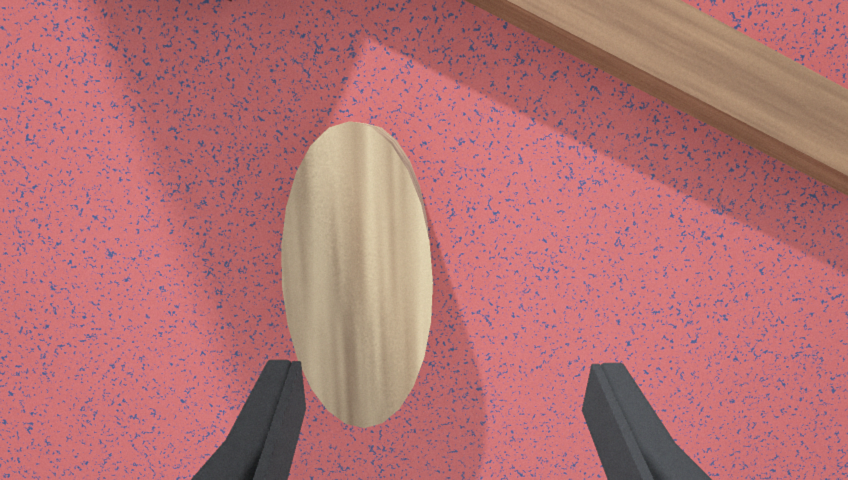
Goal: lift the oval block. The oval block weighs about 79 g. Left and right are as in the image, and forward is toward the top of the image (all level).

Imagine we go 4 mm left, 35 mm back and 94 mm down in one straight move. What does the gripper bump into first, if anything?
The oval block
